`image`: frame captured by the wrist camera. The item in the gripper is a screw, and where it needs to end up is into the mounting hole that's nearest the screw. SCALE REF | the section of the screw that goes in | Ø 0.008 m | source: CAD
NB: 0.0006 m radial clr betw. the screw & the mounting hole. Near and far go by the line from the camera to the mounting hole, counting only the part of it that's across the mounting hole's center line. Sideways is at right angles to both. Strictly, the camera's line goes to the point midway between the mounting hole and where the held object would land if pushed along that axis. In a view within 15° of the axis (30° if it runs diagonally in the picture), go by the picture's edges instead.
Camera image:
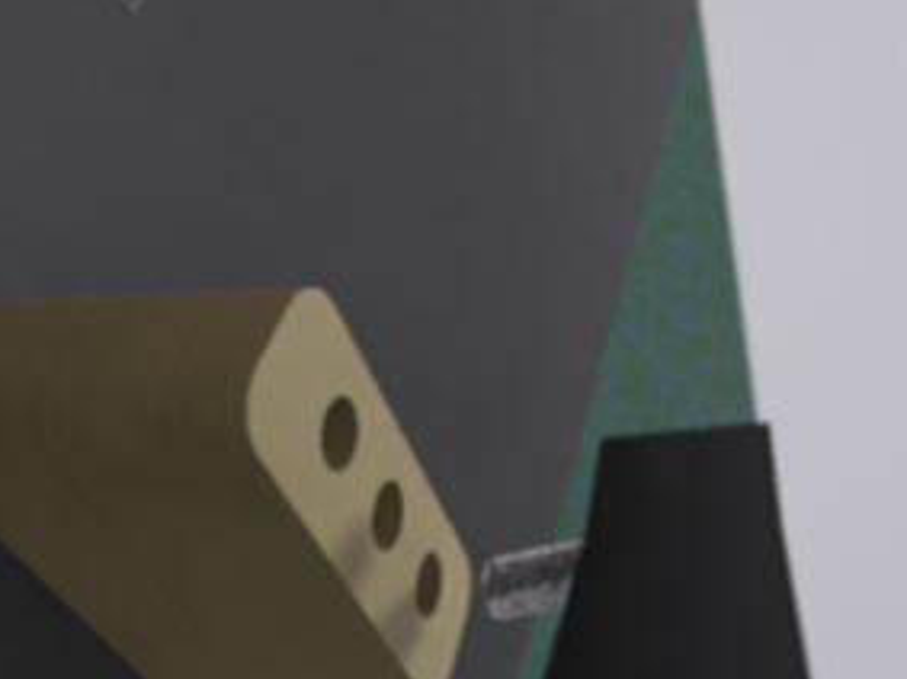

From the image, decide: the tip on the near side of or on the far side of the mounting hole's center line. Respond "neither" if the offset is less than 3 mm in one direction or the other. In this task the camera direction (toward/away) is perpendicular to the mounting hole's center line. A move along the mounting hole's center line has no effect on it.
neither

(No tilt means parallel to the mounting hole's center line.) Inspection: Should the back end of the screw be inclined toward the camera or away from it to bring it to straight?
The back end should be inclined 11° away from the camera.

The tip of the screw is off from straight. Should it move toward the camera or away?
toward

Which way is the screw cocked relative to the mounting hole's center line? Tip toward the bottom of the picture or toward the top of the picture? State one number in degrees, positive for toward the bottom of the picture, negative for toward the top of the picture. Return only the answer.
10

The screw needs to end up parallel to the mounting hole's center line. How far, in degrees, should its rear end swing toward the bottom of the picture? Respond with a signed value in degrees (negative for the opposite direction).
10

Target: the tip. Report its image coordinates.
(495, 588)

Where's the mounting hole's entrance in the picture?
(429, 584)

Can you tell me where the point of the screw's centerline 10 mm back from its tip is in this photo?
(559, 576)

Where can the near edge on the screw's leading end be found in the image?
(481, 589)

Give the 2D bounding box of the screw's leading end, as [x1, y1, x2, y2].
[481, 560, 510, 618]

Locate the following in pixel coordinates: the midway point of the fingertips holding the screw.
(695, 504)

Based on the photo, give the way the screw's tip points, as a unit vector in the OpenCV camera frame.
[-0.92, 0.28, 0.28]

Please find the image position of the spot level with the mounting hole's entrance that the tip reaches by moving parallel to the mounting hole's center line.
(427, 587)
